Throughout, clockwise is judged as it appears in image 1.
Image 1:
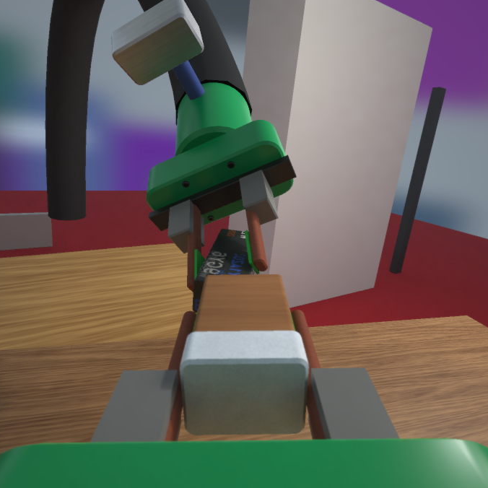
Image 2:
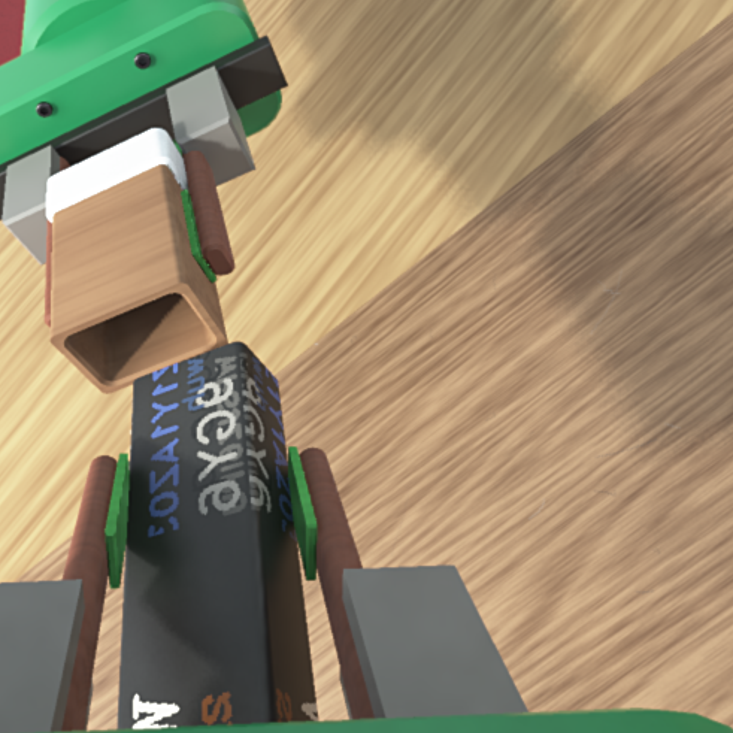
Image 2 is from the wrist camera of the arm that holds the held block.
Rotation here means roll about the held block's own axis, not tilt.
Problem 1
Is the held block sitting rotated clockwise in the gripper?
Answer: Yes
